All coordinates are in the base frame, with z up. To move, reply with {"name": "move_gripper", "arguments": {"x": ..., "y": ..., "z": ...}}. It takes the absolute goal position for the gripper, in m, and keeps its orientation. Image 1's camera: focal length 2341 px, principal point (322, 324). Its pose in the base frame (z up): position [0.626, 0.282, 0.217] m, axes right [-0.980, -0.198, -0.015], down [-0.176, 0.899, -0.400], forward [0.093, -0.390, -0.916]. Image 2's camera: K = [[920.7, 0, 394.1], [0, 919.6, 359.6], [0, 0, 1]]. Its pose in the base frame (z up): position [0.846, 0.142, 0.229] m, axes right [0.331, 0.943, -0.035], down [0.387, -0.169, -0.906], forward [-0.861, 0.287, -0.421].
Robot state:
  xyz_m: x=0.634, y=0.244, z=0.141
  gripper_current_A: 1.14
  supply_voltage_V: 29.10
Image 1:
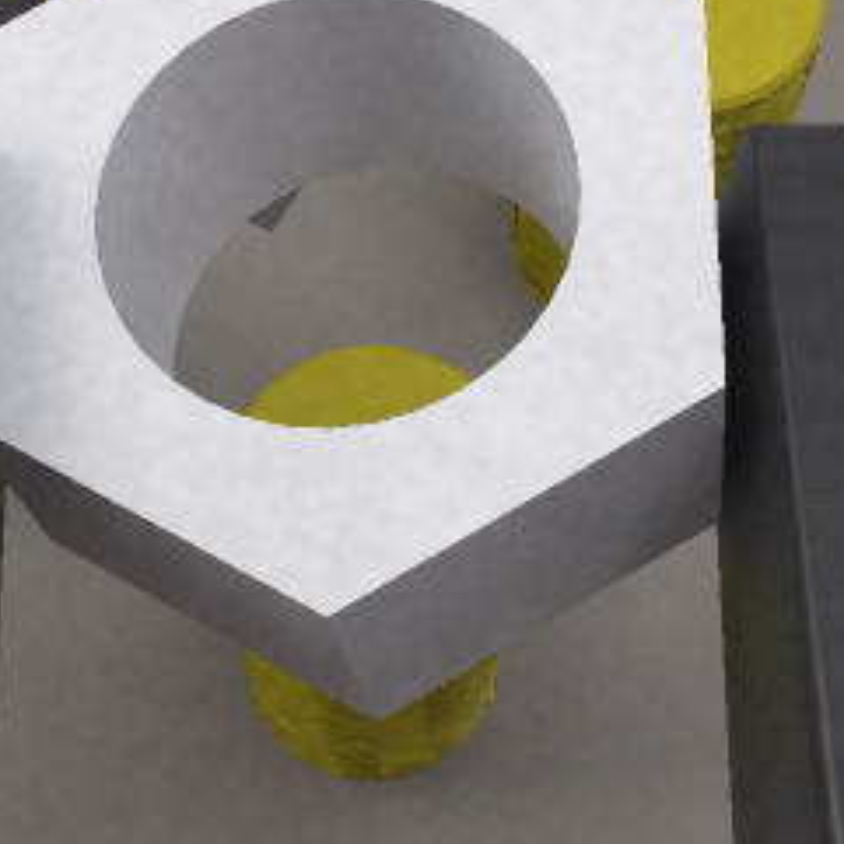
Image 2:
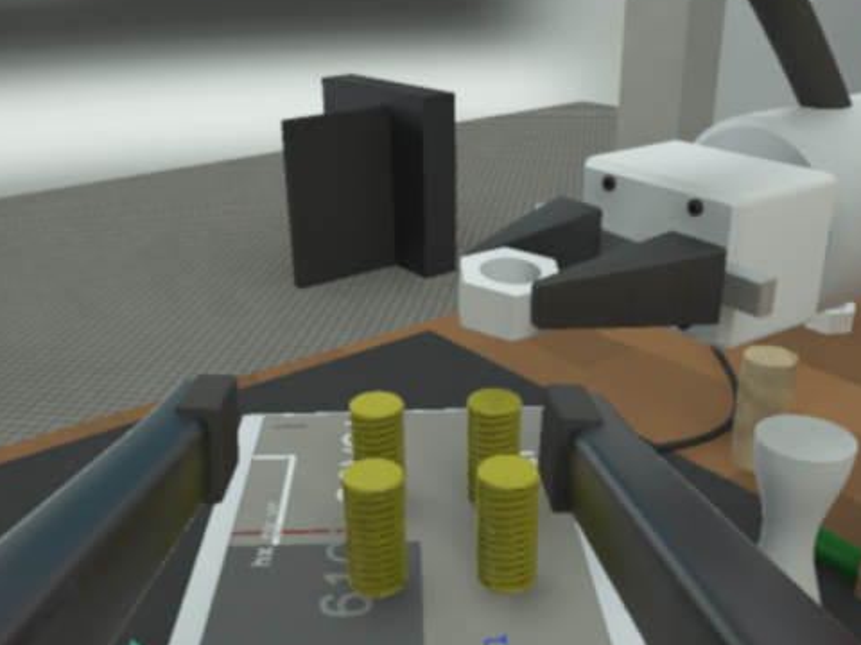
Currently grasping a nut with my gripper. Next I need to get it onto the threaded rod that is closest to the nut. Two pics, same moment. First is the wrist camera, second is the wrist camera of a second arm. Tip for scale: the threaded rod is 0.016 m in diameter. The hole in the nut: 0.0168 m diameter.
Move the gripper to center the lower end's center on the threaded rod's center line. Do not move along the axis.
{"name": "move_gripper", "arguments": {"x": 0.635, "y": 0.240, "z": 0.141}}
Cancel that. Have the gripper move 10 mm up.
{"name": "move_gripper", "arguments": {"x": 0.634, "y": 0.244, "z": 0.151}}
